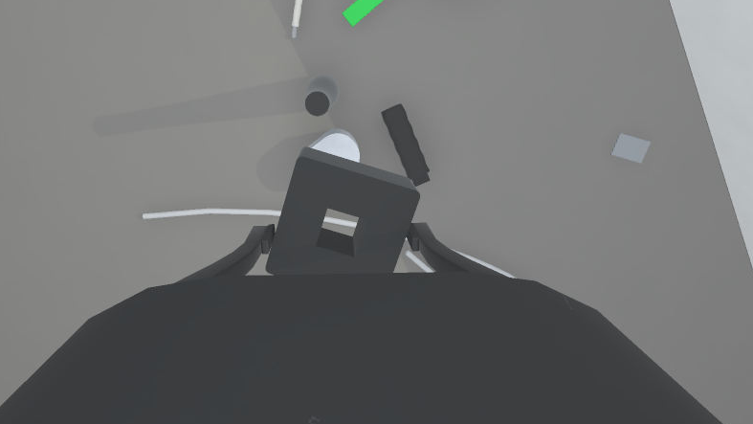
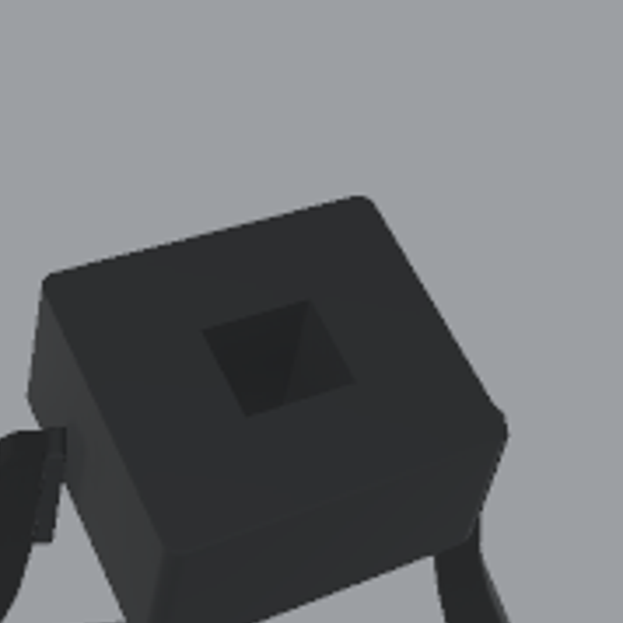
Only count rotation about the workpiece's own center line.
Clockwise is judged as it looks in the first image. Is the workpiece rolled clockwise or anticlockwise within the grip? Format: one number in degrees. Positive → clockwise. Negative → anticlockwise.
18.3
